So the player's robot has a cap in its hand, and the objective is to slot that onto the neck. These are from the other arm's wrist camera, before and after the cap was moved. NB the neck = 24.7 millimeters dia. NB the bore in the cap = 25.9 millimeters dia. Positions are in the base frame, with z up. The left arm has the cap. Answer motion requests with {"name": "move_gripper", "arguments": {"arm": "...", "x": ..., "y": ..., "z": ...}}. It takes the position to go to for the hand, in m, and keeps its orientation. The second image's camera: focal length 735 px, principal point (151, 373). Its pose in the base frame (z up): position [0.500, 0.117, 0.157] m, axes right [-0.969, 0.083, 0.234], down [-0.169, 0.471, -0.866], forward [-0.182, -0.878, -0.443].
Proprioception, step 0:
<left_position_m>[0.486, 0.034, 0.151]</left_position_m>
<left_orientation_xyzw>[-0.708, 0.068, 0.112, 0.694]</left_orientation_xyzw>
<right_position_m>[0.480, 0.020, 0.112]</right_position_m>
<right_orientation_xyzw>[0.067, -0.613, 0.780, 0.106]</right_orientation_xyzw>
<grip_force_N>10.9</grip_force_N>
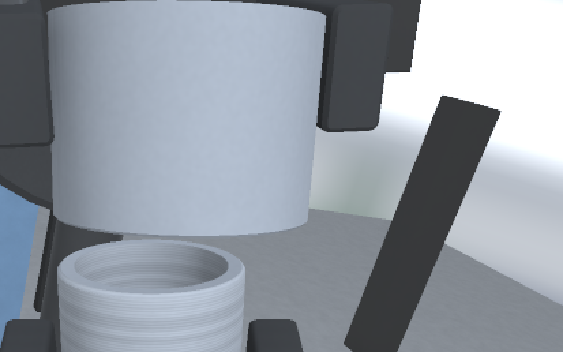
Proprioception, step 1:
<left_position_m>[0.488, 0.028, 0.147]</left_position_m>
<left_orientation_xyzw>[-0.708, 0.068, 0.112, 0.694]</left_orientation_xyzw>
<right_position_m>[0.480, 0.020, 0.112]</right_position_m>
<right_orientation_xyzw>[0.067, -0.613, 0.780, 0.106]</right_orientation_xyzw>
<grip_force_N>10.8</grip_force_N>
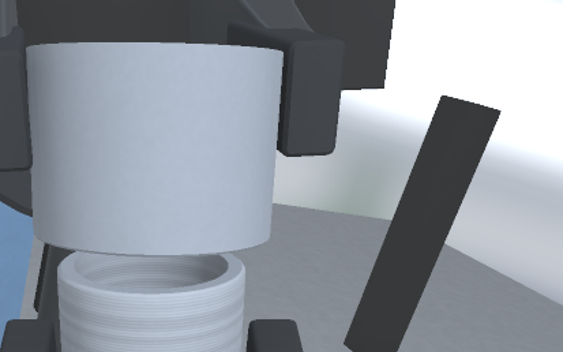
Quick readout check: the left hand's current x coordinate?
0.488
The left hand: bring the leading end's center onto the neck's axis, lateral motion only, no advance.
{"name": "move_gripper", "arguments": {"arm": "left", "x": 0.488, "y": 0.028, "z": 0.147}}
